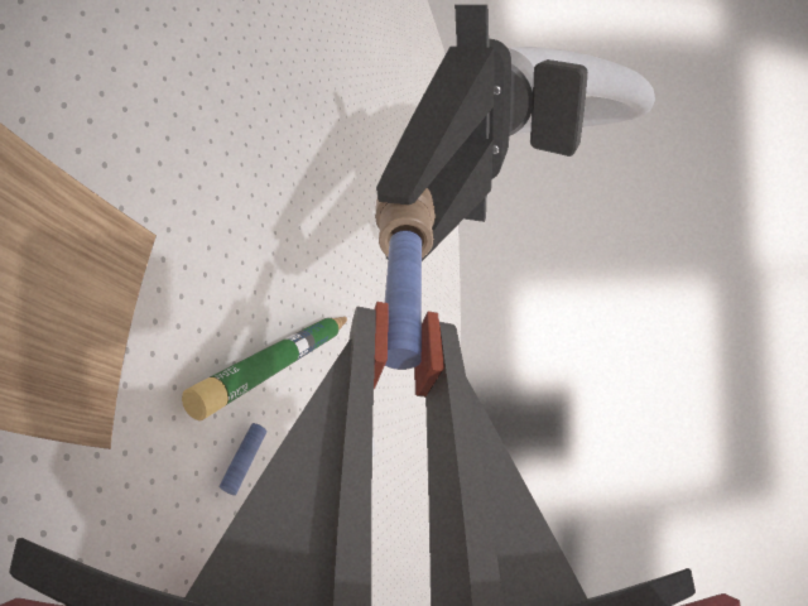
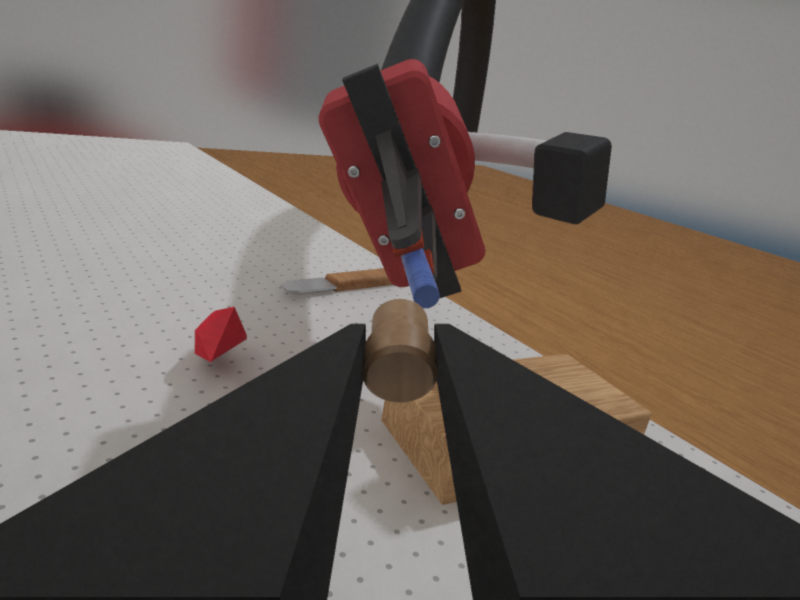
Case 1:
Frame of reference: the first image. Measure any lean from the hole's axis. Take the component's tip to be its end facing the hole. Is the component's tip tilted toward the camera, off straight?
Yes.
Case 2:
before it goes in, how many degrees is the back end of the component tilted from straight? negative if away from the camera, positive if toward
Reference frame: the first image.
-6.9°
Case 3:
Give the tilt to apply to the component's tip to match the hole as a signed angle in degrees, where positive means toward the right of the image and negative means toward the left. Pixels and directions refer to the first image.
-3.4°
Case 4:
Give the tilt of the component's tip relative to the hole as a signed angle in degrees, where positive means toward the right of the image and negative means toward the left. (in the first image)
+3.4°
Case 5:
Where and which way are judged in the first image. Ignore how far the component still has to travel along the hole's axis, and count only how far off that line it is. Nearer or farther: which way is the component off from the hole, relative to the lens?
Nearer
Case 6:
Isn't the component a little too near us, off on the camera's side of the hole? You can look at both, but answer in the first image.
Yes
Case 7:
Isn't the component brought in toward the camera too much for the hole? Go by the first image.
Yes
